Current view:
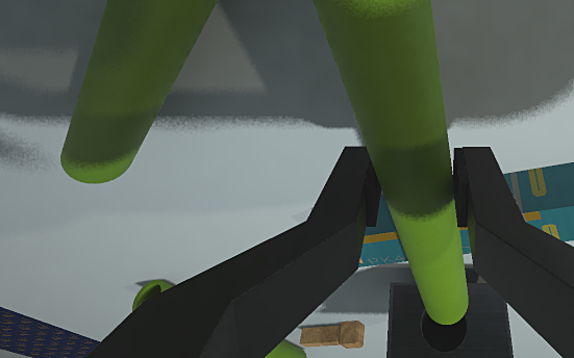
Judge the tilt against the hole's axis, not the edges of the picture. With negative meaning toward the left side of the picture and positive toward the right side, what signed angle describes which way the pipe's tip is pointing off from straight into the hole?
+7°

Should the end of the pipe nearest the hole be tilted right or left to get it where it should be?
left

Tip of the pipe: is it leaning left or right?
Right.

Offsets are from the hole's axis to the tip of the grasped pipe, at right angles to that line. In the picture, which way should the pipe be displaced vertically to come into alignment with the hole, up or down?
Down
